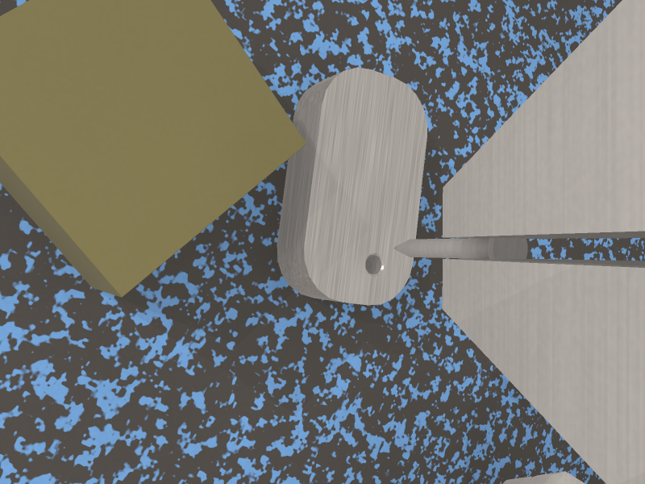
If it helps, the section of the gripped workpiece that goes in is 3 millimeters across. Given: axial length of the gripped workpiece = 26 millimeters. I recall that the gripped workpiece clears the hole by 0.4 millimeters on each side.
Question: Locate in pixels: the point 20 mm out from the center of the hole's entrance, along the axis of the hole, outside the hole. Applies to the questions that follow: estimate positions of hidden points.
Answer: [442, 267]

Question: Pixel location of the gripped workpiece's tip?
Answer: [395, 248]

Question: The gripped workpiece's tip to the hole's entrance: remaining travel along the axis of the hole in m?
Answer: 0.0138 m

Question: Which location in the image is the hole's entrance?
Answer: [374, 264]

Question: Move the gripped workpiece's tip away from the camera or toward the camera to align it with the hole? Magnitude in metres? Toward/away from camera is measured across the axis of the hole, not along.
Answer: 0.0055 m away

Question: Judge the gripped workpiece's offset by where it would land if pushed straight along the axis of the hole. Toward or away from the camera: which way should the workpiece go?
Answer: Away from the camera

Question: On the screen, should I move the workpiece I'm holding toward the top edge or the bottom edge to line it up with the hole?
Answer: bottom

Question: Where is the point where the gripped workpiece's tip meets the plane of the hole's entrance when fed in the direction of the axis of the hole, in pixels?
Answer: [351, 247]

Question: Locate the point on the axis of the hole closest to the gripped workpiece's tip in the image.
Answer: [419, 266]

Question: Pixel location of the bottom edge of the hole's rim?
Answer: [374, 274]

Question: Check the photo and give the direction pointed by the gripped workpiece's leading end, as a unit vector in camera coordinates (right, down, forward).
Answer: [-0.50, 0.01, 0.87]

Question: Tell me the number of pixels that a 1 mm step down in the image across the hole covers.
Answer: 5.1

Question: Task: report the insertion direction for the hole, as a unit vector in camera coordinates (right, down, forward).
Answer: [-0.50, 0.01, 0.86]
